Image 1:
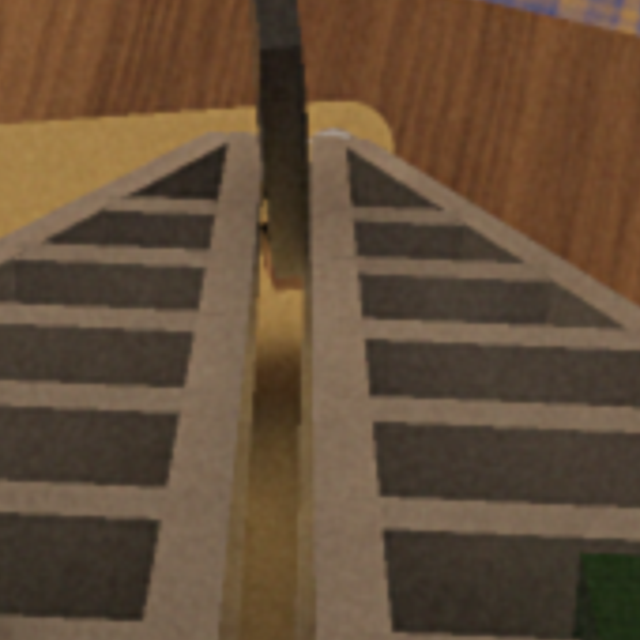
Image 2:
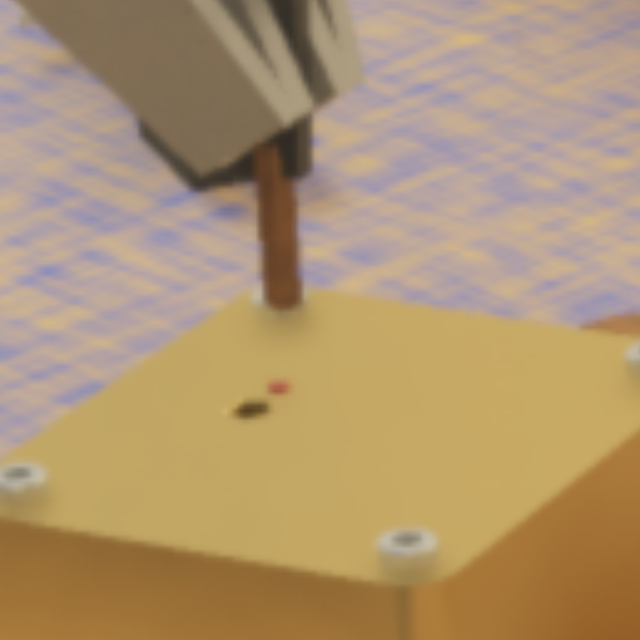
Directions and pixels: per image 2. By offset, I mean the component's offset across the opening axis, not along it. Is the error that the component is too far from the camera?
No
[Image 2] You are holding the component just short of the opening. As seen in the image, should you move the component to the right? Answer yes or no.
No
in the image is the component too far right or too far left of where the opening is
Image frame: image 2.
too far right
